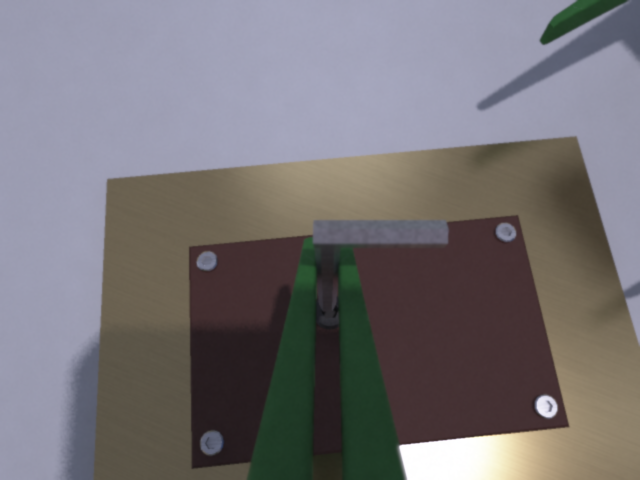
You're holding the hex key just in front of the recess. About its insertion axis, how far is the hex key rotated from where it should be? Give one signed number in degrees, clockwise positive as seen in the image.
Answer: +5.8°
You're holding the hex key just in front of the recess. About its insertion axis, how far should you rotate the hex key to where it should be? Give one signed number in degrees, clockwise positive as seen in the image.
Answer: -5.8°
